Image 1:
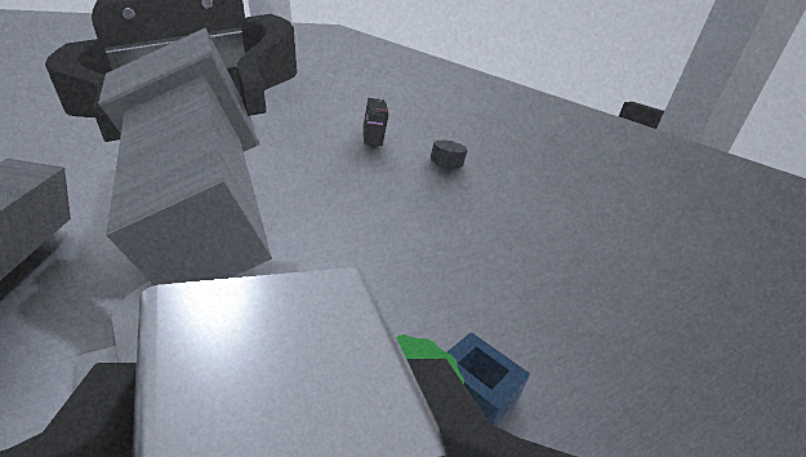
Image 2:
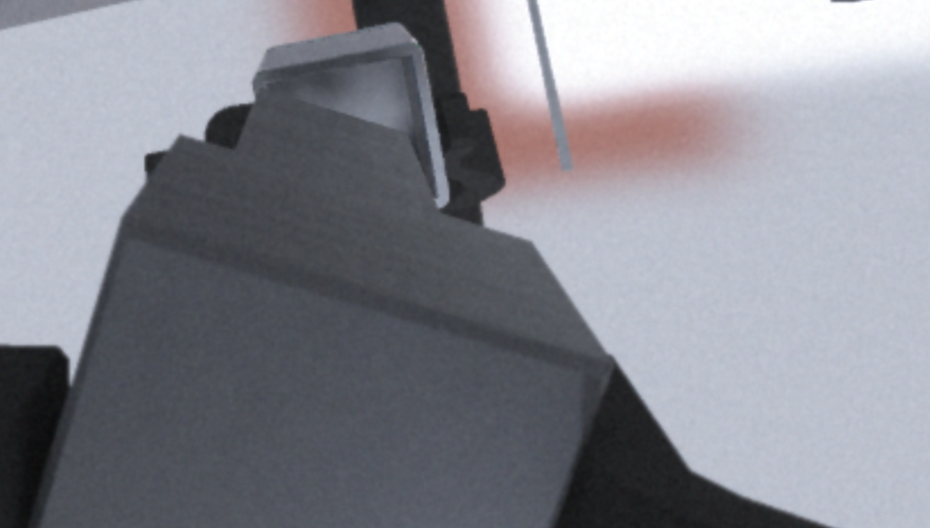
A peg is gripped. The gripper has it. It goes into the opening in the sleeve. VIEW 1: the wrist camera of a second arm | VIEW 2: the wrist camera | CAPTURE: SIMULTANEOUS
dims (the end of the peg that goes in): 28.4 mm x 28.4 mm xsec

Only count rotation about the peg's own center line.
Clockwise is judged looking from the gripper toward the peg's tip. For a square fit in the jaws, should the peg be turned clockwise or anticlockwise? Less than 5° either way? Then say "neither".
anticlockwise

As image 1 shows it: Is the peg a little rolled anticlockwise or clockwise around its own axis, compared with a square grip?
anticlockwise

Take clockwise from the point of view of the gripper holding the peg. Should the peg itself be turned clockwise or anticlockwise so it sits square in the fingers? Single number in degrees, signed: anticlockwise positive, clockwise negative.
16
